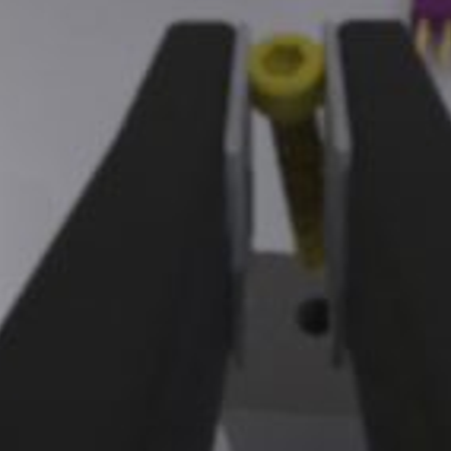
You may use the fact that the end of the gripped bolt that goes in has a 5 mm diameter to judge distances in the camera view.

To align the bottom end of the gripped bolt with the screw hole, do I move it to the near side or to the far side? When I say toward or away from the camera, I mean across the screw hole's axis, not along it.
far side
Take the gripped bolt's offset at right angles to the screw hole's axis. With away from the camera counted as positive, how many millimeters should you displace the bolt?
3.4 mm
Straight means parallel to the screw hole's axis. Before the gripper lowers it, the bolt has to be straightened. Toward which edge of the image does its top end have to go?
Right
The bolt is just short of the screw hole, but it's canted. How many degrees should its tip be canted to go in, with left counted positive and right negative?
+4°
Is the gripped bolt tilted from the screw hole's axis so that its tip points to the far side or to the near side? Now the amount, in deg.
near side, 6 degrees
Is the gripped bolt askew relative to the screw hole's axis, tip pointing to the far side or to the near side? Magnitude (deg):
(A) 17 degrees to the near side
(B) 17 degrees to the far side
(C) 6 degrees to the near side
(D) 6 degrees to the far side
C
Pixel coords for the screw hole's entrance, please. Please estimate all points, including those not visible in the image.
[317, 316]
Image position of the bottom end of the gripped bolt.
[317, 254]
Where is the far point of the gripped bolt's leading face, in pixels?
[317, 237]
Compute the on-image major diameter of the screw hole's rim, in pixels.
43 px
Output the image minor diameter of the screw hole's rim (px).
39 px
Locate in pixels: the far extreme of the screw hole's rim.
[316, 297]
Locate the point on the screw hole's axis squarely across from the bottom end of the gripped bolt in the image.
[312, 229]
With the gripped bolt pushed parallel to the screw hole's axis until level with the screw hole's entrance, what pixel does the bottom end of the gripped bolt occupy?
[321, 338]
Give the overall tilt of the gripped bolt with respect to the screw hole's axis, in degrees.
7 degrees
